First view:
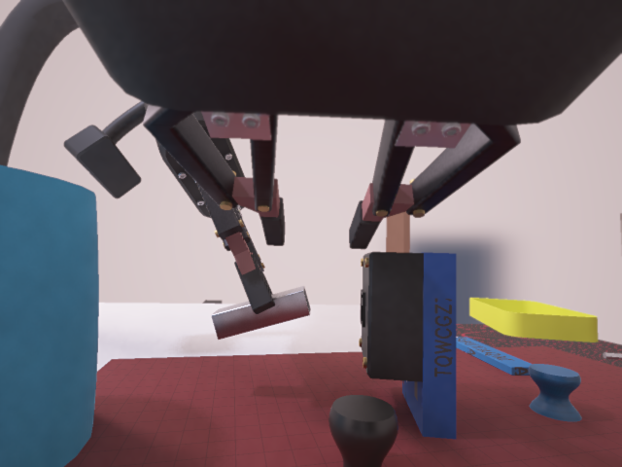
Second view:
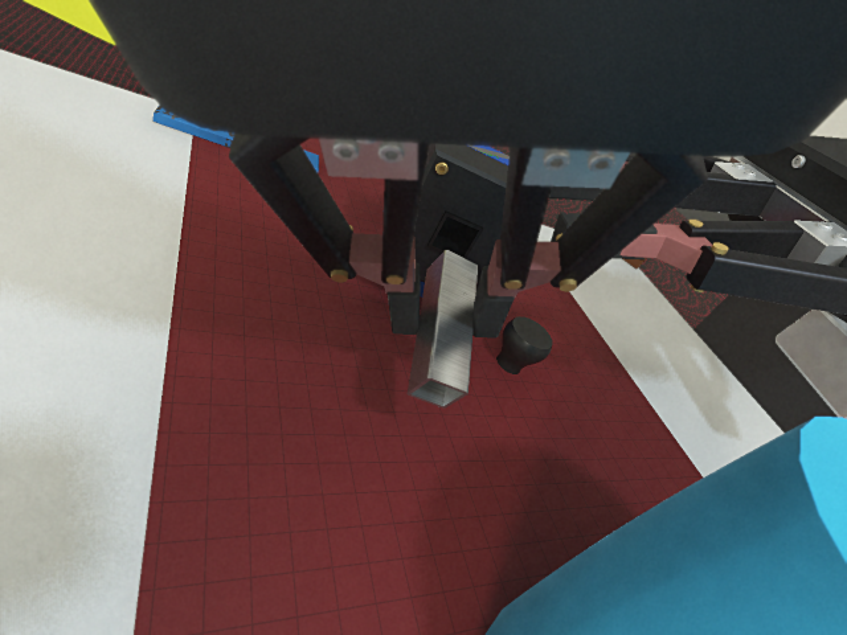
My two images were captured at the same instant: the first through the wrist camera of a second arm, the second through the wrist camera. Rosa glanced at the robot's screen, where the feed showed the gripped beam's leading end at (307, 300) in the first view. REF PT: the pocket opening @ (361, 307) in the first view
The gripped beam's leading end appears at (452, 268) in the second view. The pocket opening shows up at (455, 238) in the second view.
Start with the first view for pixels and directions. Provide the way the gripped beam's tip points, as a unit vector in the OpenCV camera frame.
[0.96, -0.27, -0.05]
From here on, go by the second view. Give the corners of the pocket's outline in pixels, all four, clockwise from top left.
(447, 216), (479, 230), (462, 258), (431, 245)
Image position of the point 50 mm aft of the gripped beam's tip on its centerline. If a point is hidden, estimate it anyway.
(438, 381)
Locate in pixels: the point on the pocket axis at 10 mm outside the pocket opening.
(455, 249)
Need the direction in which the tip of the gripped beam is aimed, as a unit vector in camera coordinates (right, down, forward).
[0.11, -0.80, 0.59]
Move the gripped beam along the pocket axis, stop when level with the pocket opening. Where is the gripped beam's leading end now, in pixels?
(450, 230)
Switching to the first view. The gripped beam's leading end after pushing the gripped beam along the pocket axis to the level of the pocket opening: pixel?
(360, 302)
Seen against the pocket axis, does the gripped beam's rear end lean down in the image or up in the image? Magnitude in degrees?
down, 17°
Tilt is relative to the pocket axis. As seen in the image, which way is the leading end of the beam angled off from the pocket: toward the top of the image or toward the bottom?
top
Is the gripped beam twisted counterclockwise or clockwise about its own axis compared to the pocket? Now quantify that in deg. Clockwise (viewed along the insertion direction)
clockwise, 7°
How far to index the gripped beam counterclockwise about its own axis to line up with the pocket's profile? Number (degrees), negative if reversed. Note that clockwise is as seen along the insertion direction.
7
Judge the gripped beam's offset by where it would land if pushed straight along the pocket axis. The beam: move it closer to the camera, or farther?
Closer
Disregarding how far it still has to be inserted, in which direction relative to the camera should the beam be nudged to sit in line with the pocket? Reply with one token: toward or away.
toward
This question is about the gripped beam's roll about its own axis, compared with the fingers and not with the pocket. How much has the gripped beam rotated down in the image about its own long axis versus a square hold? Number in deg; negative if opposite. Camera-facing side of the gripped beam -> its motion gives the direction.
29
